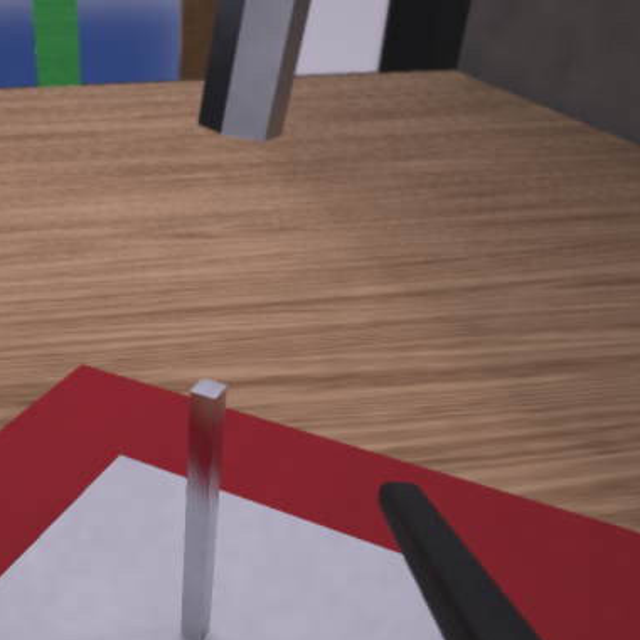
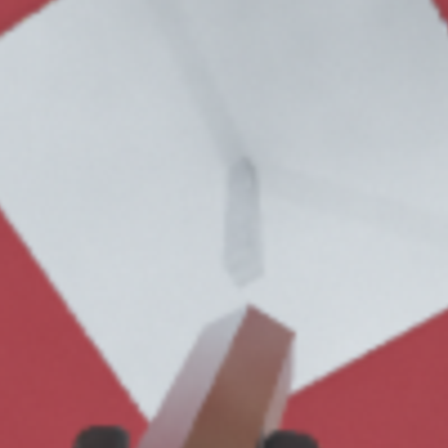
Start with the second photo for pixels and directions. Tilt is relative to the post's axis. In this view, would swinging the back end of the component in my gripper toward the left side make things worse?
Yes
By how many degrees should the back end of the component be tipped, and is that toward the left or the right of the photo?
9°, toward the right.
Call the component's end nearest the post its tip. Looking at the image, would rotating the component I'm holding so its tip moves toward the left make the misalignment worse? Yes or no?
No
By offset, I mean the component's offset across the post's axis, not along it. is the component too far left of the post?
no
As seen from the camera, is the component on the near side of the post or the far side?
near
